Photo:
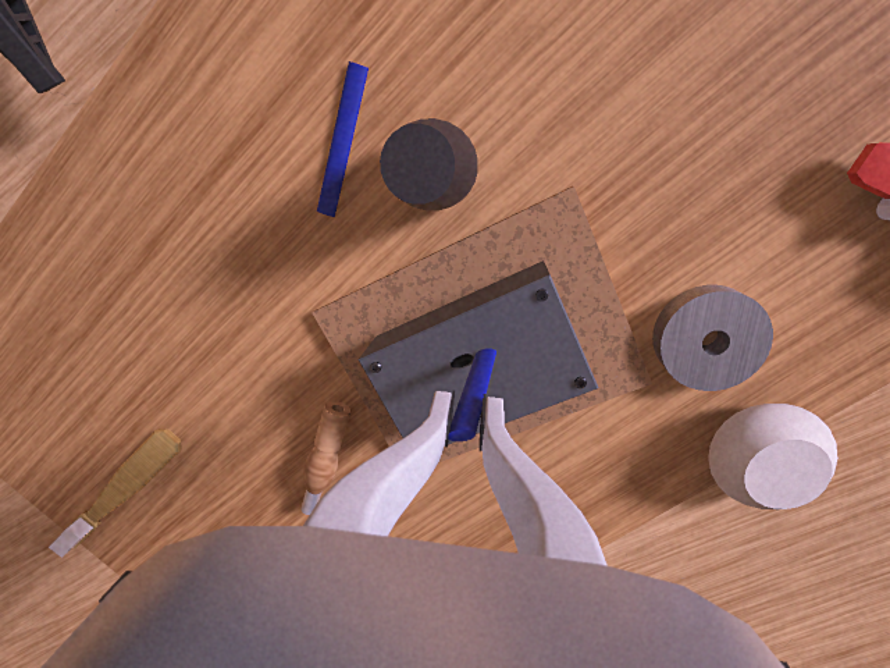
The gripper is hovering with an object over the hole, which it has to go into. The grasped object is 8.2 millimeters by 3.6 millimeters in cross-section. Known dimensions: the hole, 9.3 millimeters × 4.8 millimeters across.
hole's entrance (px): (461, 361)
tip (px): (486, 353)
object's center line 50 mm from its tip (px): (466, 418)
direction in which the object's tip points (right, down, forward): [0.18, -0.35, 0.92]
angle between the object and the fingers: 6.3°
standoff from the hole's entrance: 0 mm
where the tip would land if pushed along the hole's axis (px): (486, 352)
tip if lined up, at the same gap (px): (461, 362)
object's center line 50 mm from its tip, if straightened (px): (480, 414)
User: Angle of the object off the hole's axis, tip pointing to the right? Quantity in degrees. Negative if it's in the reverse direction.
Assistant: +4.3
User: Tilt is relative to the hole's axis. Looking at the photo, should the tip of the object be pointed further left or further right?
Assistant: It should be pointed further left.
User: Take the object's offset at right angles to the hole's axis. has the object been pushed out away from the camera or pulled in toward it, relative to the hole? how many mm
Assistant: pulled in toward the camera, 5 mm
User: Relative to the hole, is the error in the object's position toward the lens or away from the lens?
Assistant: Toward the lens
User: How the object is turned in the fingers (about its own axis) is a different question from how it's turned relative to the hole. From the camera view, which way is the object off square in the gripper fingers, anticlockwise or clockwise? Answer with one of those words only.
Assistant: anticlockwise
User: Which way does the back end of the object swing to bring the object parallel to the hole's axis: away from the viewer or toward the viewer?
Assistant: toward
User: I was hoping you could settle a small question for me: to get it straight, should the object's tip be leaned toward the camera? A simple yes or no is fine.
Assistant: No
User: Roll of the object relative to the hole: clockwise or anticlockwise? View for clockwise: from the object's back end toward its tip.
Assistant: clockwise
